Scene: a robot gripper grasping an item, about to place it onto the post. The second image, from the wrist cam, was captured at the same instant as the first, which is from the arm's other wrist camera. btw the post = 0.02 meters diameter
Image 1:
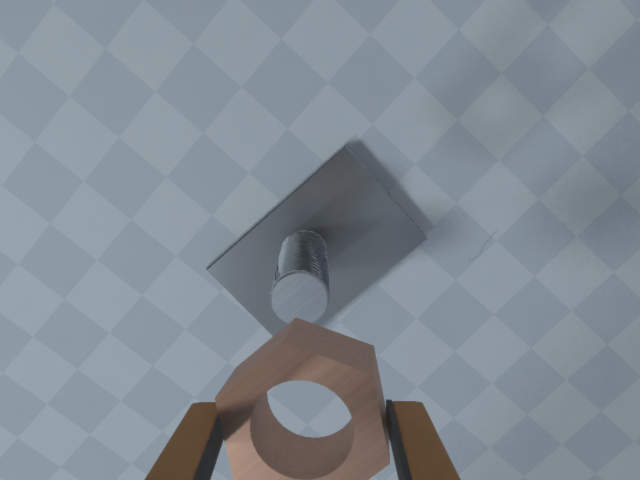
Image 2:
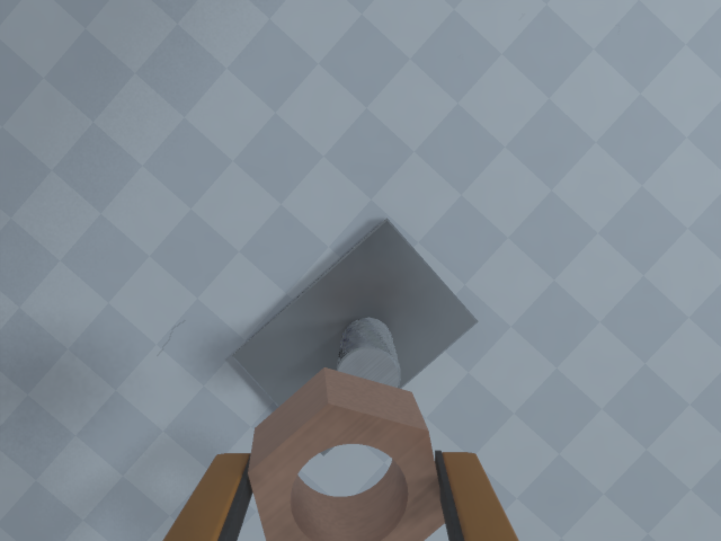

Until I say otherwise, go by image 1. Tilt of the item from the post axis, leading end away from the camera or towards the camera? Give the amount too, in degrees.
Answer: Away, 7°

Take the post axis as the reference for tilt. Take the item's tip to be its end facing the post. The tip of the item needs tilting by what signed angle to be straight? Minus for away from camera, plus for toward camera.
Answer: +7°

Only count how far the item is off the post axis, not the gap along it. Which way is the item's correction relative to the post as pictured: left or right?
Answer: Left

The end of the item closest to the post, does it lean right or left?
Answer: It leans right.

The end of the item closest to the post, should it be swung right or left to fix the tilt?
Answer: It should be swung left.
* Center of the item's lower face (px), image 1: (312, 394)
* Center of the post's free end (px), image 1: (299, 299)
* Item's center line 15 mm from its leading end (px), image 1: (302, 425)
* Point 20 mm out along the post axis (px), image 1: (296, 325)
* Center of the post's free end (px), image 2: (367, 379)
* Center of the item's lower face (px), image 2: (343, 450)
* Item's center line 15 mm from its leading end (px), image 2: (348, 491)
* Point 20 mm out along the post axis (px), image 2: (368, 399)
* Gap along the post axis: 56.3 mm
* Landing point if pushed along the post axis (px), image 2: (349, 378)
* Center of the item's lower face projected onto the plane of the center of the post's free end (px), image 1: (315, 300)

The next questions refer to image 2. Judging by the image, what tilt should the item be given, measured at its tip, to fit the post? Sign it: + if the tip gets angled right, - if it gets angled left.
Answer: 6°
